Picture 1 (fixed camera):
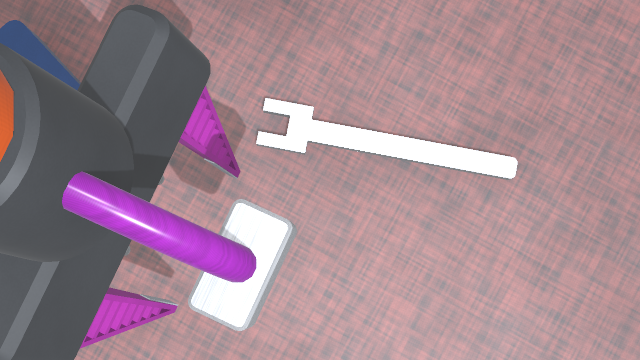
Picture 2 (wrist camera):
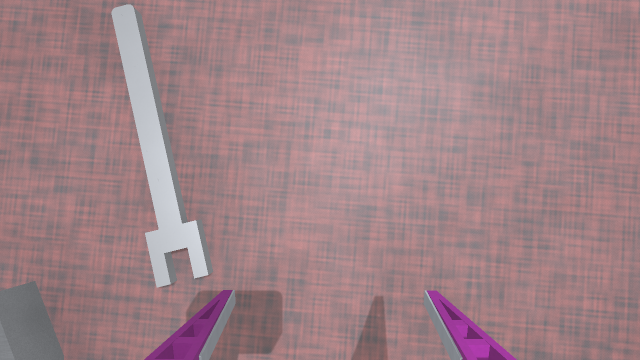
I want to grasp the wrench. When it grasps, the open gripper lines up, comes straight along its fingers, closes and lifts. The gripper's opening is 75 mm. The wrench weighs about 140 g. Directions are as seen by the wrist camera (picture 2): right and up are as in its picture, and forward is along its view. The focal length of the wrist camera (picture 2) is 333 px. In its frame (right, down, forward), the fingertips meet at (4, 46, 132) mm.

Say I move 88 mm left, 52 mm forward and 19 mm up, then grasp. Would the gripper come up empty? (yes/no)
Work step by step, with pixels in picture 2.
Open fingertips: (100, 229) and (234, 229)
Their height above the table: 5 mm
Way in: clear.
The fingers overlap it by 4 mm from their tips.
Width at the pads: 29 mm
Once gripped, the pads press on it about 5° from head-on.
Weight: about 140 g
Center of mass: (157, 154)
The pads can hold that.
Answer: no

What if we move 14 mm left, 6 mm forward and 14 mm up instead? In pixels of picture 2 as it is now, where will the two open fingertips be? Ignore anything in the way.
(204, 257) and (384, 257)

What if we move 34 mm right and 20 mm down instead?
(320, 345) and (510, 347)

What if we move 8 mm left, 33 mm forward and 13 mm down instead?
(236, 299) and (386, 299)

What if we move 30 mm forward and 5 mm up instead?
(250, 264) and (404, 264)

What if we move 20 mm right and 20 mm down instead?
(285, 345) and (474, 347)
